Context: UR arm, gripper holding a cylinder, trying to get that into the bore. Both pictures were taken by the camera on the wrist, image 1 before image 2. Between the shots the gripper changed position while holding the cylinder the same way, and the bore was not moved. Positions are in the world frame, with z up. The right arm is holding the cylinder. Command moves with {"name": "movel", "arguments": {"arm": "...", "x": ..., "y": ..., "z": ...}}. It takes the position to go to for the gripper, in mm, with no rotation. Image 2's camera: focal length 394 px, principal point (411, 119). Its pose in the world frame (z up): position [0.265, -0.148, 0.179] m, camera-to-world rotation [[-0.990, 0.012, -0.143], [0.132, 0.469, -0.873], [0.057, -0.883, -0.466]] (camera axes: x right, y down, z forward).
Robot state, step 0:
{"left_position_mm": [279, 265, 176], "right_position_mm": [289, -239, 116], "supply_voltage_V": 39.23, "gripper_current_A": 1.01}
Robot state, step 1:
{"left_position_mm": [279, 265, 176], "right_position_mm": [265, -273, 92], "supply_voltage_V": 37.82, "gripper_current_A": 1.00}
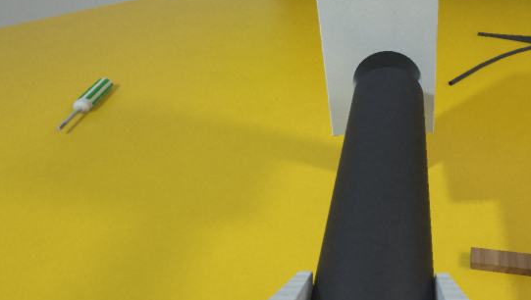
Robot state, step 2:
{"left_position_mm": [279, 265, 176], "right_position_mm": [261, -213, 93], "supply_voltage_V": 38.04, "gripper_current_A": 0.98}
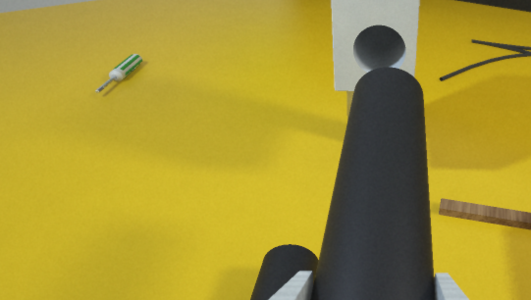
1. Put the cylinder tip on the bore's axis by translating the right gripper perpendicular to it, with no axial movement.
{"name": "movel", "arguments": {"arm": "right", "x": 268, "y": -214, "z": 91}}

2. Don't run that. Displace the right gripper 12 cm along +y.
{"name": "movel", "arguments": {"arm": "right", "x": 261, "y": -93, "z": 93}}

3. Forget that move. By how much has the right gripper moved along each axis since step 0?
[-28, 26, -23]
